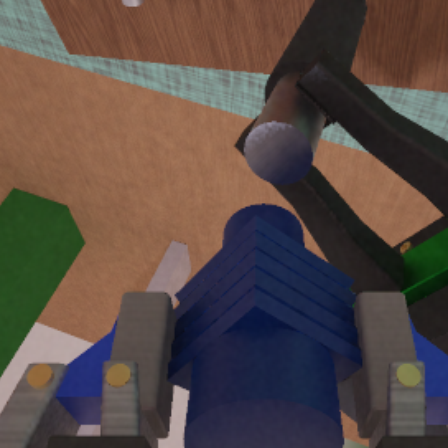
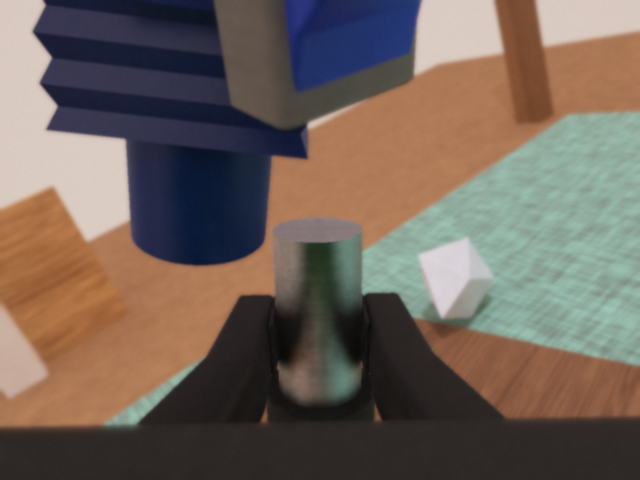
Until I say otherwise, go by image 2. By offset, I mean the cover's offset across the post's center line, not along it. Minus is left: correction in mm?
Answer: 21 mm
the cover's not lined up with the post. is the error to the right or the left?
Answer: to the left
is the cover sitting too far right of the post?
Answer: no
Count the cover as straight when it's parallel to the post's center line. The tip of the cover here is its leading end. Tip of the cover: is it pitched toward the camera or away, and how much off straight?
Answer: Away, 11°
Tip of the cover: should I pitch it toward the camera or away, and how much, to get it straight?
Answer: Toward, 11°
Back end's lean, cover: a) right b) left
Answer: a
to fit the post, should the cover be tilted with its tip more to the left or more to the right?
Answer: right
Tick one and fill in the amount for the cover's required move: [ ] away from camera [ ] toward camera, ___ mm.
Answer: Away from camera, 11 mm
